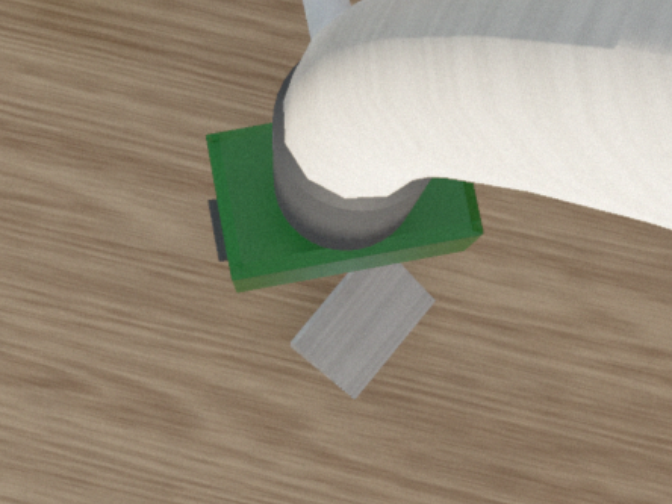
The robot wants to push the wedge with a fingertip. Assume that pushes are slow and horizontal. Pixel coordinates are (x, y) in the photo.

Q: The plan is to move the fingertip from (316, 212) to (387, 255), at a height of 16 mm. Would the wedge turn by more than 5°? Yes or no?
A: Yes
